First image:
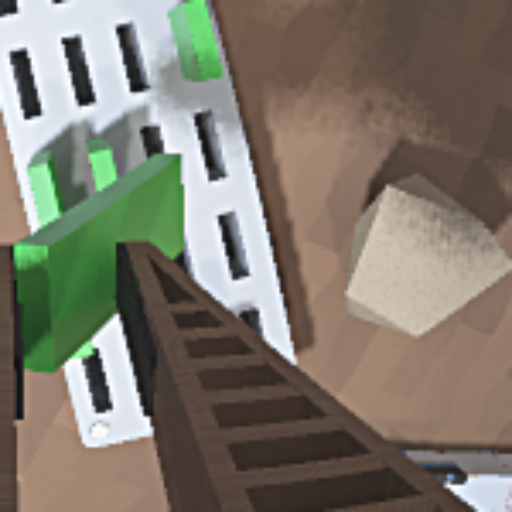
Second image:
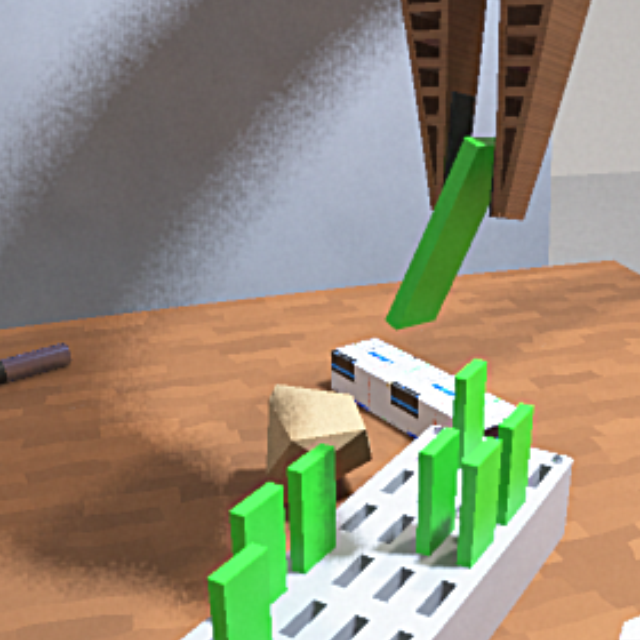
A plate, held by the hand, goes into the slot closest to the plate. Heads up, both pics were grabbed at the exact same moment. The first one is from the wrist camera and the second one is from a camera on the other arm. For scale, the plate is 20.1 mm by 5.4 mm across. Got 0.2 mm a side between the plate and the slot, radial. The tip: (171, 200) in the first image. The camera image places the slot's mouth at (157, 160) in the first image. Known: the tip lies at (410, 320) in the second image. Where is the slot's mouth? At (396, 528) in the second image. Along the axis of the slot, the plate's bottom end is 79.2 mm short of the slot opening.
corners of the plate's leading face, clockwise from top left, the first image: (157, 152), (183, 153), (184, 248), (159, 246)
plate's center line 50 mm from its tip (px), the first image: (75, 278)
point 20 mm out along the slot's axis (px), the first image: (163, 167)
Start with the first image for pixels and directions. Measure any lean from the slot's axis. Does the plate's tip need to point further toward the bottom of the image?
Yes
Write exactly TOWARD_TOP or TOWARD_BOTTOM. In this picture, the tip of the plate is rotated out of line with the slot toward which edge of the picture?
TOWARD_TOP
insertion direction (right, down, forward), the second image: [0.07, 0.91, 0.40]
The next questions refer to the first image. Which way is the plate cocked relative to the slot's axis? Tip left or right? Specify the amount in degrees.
right, 23°
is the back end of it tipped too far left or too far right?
left
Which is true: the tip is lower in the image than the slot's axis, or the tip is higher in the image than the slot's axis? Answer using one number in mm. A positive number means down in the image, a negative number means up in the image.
1
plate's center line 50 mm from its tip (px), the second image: (471, 185)
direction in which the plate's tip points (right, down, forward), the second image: [-0.27, 0.76, 0.59]
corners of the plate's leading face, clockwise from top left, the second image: (384, 320), (423, 311), (434, 321), (396, 331)
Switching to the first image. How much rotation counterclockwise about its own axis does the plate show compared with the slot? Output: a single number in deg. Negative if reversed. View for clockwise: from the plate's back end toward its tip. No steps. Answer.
-13
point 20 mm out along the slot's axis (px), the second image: (397, 479)
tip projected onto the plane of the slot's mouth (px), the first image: (142, 163)
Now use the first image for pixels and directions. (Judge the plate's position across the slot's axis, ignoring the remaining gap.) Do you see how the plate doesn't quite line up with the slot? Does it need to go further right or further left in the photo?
It needs to go further right.
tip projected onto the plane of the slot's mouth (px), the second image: (406, 531)
